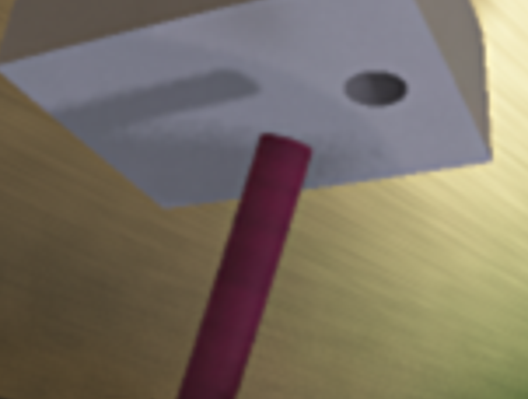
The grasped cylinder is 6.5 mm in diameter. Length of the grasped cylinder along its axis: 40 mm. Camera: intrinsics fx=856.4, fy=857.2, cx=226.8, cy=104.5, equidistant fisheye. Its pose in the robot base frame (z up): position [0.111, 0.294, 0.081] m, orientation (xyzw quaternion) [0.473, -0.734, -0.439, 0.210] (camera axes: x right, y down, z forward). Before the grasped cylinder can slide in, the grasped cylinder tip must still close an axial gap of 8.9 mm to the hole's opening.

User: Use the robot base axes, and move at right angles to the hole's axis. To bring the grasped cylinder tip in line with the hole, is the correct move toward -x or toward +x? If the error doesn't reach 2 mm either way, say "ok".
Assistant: -x
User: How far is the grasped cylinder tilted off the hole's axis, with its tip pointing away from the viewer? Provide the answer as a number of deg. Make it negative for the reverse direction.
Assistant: -17
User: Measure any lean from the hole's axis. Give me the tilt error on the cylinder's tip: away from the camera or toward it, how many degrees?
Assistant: Toward the camera, 17°
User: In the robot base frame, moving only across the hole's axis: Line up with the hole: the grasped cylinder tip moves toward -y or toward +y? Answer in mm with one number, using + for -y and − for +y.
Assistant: 8.9
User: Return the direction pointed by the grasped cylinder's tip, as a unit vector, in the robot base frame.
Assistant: [0.18, -0.32, -0.93]
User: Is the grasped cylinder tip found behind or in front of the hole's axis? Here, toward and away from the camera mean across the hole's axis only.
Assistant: In front
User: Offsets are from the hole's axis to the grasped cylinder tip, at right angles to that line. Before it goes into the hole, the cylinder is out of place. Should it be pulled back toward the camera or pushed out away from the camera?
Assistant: Pushed out
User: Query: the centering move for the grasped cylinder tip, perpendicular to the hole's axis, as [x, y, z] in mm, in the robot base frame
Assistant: [-5.4, -8.9, 0.0]
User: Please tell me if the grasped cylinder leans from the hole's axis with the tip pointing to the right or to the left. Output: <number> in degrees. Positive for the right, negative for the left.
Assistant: 13
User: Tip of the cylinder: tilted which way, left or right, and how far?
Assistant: 13° to the right
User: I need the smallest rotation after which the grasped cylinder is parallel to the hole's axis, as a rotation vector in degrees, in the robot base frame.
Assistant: [19, 10, 0]
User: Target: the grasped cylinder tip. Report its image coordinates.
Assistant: (286, 142)
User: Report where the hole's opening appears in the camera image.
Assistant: (375, 89)
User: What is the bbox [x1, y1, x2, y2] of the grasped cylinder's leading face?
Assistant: [260, 132, 313, 152]
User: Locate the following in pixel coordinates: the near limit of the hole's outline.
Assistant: (378, 71)
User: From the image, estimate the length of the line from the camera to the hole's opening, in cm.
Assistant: 10.5 cm
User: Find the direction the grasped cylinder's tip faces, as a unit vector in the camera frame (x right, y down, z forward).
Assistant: [0.30, -0.93, 0.22]
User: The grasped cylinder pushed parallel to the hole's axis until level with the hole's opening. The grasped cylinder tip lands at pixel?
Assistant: (291, 78)
